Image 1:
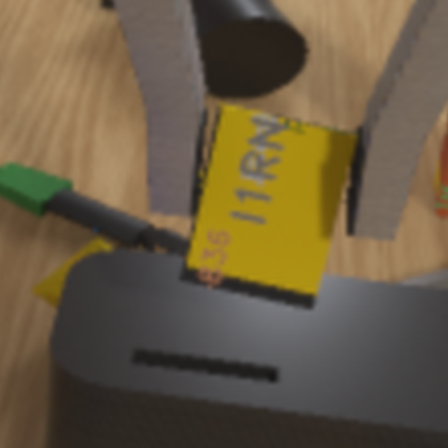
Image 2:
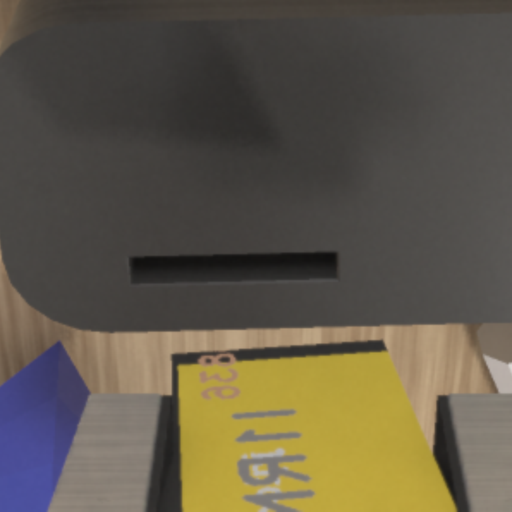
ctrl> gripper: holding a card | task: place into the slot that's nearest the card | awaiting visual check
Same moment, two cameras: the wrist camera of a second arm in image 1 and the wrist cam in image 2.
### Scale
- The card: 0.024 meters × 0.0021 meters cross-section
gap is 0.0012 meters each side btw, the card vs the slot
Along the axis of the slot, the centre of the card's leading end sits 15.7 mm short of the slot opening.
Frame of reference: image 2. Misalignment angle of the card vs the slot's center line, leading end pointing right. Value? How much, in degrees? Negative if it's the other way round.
-5.0
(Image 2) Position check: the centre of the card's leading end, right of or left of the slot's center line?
Right
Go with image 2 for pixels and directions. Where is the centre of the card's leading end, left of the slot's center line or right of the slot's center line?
Right
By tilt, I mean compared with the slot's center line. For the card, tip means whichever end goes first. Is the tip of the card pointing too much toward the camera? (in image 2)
No
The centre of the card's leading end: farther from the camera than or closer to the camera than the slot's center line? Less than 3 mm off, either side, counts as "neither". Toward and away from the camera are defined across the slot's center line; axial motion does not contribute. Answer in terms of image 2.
neither
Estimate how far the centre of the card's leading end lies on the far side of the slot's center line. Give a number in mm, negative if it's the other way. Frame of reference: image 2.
-1.2
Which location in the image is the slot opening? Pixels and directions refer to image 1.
(205, 365)
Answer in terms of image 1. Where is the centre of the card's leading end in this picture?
(246, 294)
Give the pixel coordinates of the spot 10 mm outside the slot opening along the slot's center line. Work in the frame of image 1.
(211, 320)
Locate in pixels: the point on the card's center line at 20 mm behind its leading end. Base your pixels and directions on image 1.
(271, 186)
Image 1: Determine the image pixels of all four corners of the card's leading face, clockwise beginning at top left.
(179, 277), (312, 307), (313, 311), (179, 280)
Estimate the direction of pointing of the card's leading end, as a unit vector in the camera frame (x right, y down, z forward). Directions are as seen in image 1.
[-0.20, 0.95, 0.24]
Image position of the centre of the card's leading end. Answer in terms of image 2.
(278, 354)
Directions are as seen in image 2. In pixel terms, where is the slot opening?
(233, 269)
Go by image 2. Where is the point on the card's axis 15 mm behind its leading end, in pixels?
(294, 427)
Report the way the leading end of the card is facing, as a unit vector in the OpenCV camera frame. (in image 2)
[-0.11, -0.15, 0.98]
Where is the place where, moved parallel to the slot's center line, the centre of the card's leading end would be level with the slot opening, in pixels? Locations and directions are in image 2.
(275, 261)
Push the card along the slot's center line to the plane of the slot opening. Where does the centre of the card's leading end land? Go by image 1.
(235, 365)
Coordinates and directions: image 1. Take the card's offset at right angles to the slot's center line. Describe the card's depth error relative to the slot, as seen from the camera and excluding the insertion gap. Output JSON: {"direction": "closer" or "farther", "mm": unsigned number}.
{"direction": "farther", "mm": 1.2}
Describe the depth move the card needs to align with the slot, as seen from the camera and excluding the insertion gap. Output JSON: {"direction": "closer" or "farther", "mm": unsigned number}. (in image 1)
{"direction": "closer", "mm": 1.2}
